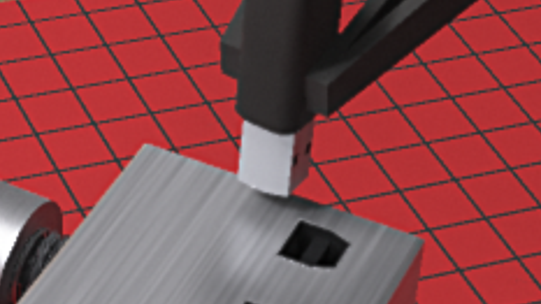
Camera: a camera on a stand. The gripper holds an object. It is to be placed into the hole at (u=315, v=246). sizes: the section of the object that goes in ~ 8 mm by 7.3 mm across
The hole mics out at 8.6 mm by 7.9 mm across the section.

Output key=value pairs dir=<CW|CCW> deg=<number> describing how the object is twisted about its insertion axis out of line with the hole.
dir=CW deg=9
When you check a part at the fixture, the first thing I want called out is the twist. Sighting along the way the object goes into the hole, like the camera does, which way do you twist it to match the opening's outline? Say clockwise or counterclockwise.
counterclockwise
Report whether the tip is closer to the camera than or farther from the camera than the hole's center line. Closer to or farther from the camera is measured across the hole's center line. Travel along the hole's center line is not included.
farther
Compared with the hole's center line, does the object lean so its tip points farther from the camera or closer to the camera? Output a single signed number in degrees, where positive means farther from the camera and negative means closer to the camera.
0
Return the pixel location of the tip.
(275, 177)
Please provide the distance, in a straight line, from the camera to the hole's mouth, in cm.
35.8 cm
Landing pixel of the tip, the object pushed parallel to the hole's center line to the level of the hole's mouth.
(273, 194)
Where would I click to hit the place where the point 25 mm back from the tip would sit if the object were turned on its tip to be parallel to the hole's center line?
(293, 28)
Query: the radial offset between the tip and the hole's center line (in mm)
12.0 mm
